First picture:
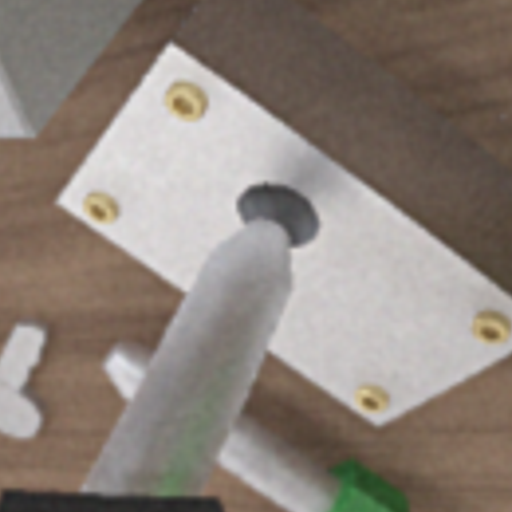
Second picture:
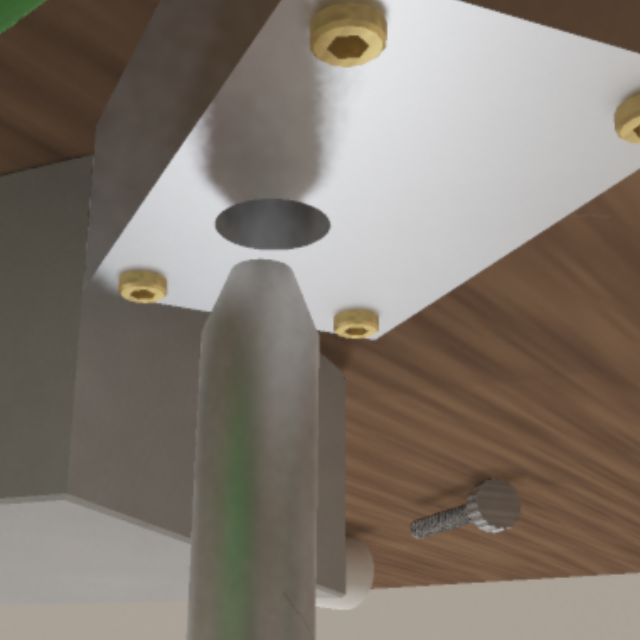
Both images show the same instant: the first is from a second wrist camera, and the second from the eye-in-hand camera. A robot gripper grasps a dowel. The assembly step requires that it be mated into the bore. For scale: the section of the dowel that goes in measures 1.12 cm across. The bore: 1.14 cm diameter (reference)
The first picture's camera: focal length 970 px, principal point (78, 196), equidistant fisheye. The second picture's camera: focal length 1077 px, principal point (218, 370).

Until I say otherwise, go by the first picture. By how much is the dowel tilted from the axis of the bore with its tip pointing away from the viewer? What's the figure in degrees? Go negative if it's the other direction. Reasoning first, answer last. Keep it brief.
If it were straight, the dowel would be seen about 49° from end-on
It's seen about 48° from end-on
Its tail end leans 49 - 48 = 1° toward the viewer, so its tip points away from the viewer
So: 1
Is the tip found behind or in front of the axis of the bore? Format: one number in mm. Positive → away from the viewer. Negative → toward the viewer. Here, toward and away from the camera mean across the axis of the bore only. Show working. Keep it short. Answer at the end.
The first picture: tip at (266, 237), bore at (277, 216)
The second picture: tip at (262, 271), bore at (272, 225)
Let g be the gap along the axis, d the offset away from the first picture's camera, and s the offset to the right in the first picture
s ≈ -0.1 mm
In the first picture it looks 3.0 mm out along the axis: 0.73 g + 0.68 d = 3.0
In the second picture it looks -0.9 mm across the axis (right is positive): 0.99 d + 0.12 s = -0.9
Solving: g = 4.9 mm, d = -0.9 mm
So: -0.9
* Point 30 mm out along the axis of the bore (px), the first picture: (191, 398)
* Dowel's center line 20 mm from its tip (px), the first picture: (209, 358)
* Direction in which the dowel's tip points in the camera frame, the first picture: [0.44, -0.65, 0.62]
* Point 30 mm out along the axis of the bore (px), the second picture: (266, 530)
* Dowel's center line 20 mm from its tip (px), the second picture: (255, 474)
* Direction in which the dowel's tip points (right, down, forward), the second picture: [0.04, -0.95, 0.32]
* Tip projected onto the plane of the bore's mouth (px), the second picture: (263, 225)
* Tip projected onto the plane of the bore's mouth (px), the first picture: (279, 211)
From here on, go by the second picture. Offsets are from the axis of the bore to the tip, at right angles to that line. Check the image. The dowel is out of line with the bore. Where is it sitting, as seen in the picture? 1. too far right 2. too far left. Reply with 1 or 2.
2
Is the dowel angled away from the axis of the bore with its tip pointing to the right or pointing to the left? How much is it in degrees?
0°
